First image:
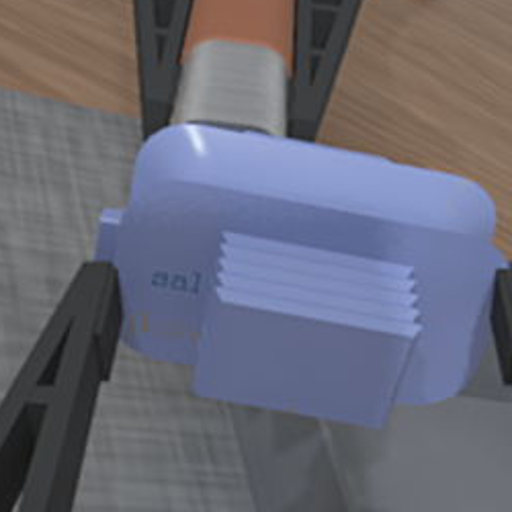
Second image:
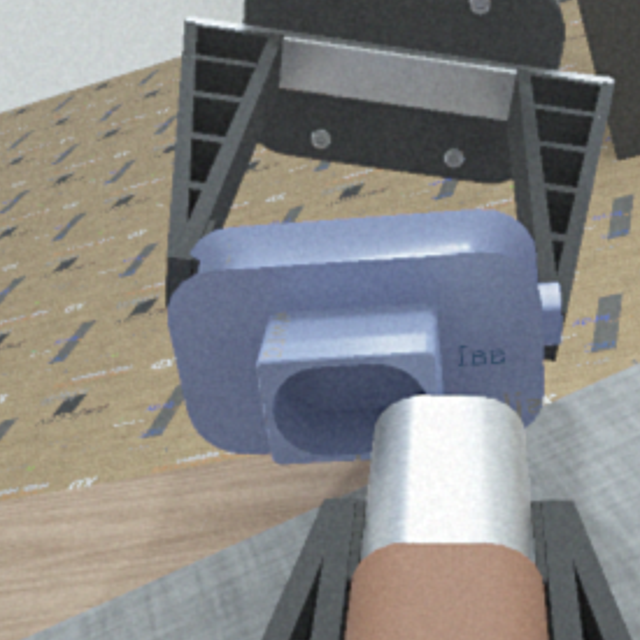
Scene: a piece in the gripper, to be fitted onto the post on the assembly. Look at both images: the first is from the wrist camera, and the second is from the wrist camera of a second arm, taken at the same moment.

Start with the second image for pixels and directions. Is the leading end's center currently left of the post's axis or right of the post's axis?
left

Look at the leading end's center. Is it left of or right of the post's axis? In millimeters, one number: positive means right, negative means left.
-14.0

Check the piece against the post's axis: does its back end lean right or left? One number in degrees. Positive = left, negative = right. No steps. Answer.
0

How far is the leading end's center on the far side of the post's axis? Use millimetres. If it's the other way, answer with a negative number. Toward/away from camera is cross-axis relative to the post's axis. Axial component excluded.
1.2

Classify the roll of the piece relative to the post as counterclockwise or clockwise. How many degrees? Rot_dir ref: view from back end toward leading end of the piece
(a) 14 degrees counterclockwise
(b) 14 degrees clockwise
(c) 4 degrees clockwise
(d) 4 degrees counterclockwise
c

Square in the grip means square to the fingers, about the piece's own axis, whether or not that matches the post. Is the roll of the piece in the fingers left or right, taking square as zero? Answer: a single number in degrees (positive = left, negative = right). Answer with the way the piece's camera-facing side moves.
13
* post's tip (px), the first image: (225, 155)
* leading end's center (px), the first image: (305, 188)
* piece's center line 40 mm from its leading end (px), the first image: (303, 341)
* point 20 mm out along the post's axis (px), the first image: (216, 220)
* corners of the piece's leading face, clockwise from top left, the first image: (241, 128), (392, 158), (364, 244), (222, 216)
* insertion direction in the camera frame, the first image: [0.06, -0.59, 0.81]
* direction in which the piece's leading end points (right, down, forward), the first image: [0.06, -0.59, 0.81]
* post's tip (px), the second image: (449, 438)
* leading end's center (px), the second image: (350, 410)
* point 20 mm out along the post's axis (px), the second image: (450, 366)
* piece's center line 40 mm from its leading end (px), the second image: (368, 286)
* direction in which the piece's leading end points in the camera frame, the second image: [-0.05, 0.57, -0.82]
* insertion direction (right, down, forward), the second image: [-0.05, 0.57, -0.82]
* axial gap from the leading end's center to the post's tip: 7.1 mm
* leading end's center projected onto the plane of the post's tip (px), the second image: (346, 438)
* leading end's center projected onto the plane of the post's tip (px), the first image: (305, 166)
